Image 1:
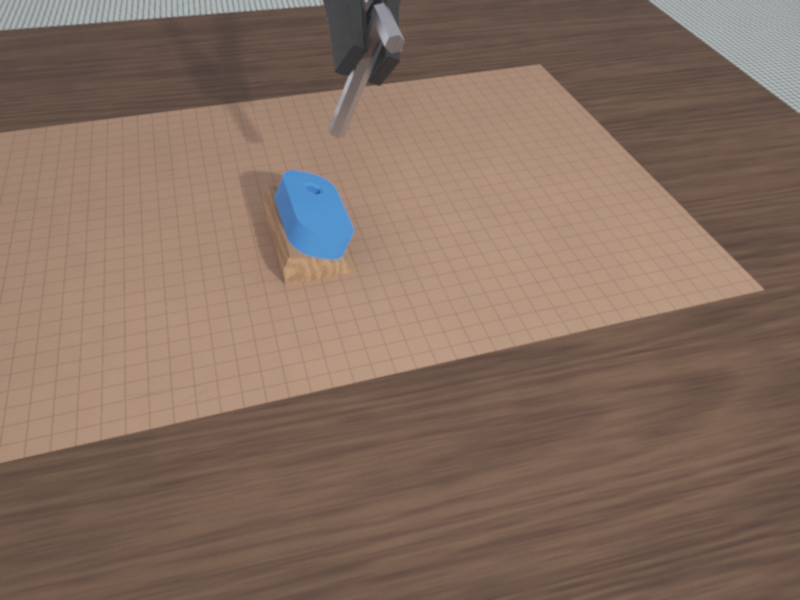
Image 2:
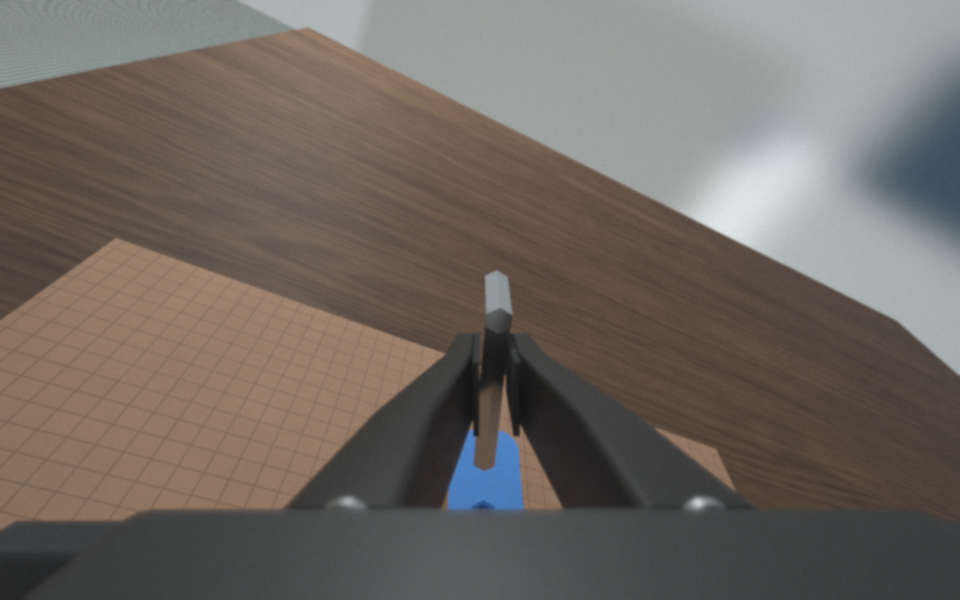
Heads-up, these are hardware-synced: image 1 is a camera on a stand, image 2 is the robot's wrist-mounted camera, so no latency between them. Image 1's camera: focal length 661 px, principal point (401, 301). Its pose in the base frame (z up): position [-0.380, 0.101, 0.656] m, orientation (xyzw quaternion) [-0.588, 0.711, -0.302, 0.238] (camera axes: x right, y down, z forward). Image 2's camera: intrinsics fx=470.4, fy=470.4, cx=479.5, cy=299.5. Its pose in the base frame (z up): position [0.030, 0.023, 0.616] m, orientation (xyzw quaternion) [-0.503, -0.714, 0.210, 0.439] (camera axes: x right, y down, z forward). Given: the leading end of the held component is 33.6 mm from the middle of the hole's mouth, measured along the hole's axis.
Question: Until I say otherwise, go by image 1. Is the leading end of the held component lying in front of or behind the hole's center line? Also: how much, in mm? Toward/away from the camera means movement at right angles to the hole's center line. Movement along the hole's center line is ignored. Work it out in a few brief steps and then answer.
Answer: Image 1: tip at (336, 133), hole at (313, 188)
Image 2: tip at (483, 462), hole at (483, 513)
Let g be the gap along the axis, d the offset away from image 1's camera, and s the offset to the right in image 1
s ≈ -0.1 mm
In image 1 it looks 29.8 mm out along the axis: 0.89 g + 0.46 d = 29.8
In image 2 it looks 16.9 mm out along the axis: 0.5 g - 0.79 d + 0.34 s = 16.9
Solving: g = 33.6 mm, d = -0.2 mm
Answer: In front, 0.2 mm
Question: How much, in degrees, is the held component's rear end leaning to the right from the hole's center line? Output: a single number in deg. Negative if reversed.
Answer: 0
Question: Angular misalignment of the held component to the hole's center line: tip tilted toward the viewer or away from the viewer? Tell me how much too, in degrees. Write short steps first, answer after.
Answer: If it were straight, the held component would be seen about 67° from end-on
It's seen about 59° from end-on
Its rear end leans 67 - 59 = 8° toward the viewer, so its tip points away from the viewer
Answer: Away, 8 degrees
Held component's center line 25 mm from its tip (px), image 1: (352, 91)
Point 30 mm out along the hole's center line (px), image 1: (333, 139)
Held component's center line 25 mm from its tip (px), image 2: (488, 410)
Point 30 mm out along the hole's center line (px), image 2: (483, 468)
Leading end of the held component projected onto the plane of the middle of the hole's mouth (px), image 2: (483, 513)
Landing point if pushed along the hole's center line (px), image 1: (313, 188)
